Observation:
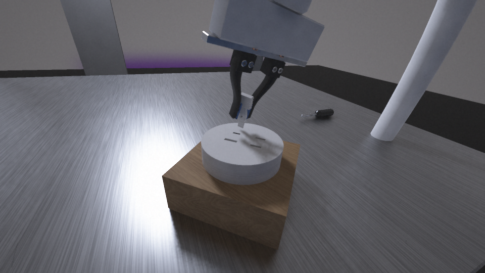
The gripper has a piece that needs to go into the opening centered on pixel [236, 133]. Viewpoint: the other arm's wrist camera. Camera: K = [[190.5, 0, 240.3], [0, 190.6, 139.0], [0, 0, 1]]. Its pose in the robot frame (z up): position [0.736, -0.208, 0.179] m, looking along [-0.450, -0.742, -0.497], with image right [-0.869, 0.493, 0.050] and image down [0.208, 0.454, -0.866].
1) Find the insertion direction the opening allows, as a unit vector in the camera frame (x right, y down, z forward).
[-0.05, 0.87, 0.50]
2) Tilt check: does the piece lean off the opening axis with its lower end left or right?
left
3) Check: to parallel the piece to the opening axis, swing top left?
yes
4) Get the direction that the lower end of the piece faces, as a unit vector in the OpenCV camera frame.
[-0.15, 0.77, 0.61]
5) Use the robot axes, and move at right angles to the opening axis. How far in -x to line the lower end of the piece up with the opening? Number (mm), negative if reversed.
-9.3
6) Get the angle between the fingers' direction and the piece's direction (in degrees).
10
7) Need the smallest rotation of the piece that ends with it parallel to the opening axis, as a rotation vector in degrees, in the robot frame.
[10, 1, 0]
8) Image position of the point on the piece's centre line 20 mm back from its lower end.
x=243, y=113
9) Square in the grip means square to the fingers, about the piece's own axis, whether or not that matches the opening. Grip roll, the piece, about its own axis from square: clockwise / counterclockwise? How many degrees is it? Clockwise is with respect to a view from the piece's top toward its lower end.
Can't tell exactly from this view: probably between 17° counterclockwise and 91° counterclockwise. A closer look or another angle would help.
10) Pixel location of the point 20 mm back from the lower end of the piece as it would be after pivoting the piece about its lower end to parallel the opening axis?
x=241, y=111
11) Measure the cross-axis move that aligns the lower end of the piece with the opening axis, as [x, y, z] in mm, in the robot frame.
[9.3, 7.2, 0.0]
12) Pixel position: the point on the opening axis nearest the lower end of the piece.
x=236, y=130
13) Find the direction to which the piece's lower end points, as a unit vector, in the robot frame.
[0.02, -0.18, -0.98]
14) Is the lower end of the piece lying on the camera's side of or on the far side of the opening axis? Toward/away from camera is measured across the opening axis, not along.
far side
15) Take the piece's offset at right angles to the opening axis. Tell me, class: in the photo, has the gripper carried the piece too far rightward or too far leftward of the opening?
It has carried it too far rightward.
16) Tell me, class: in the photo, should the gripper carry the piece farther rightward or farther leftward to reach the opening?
It should carry it farther leftward.
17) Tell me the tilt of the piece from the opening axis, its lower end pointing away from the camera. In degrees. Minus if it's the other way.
8
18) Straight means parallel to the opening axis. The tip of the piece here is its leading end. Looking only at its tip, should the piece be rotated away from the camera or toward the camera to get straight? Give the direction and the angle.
Toward the camera, 8°
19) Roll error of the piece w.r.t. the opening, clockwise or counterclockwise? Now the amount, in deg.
Can't tell exactly from this view: probably between 23° clockwise and 51° counterclockwise. A closer look or another angle would help.
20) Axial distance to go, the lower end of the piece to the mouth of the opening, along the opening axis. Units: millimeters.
3.3 mm
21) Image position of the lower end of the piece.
x=240, y=127
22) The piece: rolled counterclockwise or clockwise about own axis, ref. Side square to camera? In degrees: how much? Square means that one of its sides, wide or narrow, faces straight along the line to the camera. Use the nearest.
Can't tell exactly from this view: somewhere between 70° clockwise and 4° counterclockwise. A closer look or another angle would help.
